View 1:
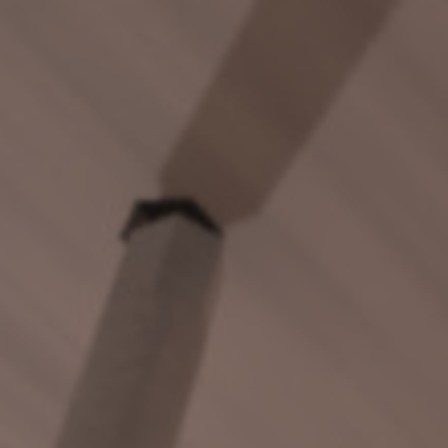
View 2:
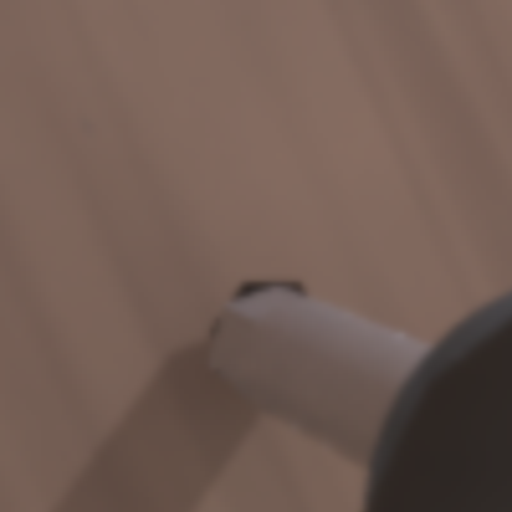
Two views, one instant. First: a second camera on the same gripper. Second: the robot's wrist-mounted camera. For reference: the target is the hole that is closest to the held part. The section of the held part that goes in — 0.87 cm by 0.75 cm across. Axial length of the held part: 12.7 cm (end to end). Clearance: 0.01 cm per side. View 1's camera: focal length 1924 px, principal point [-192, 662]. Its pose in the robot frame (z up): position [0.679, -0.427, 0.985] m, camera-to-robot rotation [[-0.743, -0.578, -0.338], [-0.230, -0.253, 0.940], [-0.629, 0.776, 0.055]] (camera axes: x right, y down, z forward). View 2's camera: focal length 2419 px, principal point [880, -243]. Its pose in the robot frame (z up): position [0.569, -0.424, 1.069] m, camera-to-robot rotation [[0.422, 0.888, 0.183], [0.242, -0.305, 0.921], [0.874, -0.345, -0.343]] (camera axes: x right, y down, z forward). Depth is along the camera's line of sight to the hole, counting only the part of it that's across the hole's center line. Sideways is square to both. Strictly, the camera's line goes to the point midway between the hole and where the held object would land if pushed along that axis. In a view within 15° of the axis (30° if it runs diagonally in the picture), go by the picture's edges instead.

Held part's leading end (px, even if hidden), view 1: [178, 253]

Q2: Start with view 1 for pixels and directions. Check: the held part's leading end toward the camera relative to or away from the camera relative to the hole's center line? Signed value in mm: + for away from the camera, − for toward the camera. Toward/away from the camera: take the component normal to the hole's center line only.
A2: -0.9

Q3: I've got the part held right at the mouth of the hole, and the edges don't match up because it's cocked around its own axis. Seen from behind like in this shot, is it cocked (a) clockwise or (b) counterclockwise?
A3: b

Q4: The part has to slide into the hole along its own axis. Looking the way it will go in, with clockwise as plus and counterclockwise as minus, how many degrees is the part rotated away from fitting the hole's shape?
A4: -21°
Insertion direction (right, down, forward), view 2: [-0.48, 0.13, 0.87]
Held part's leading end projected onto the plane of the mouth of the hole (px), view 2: [252, 338]
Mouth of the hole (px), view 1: [171, 235]
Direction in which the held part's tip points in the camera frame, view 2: [-0.50, 0.07, 0.86]

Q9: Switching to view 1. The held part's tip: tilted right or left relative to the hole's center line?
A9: Right

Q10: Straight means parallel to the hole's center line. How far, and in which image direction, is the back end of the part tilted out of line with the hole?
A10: 2° to the left
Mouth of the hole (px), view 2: [267, 332]
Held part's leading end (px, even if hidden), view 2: [261, 341]
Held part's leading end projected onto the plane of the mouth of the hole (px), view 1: [184, 229]
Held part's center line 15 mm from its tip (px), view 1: [137, 377]

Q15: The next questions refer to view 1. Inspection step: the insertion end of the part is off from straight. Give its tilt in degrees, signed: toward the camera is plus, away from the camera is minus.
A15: -3°
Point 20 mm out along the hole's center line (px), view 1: [125, 410]

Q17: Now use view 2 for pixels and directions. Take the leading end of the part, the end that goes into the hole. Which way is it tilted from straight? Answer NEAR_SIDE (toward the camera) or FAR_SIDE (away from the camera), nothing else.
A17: NEAR_SIDE
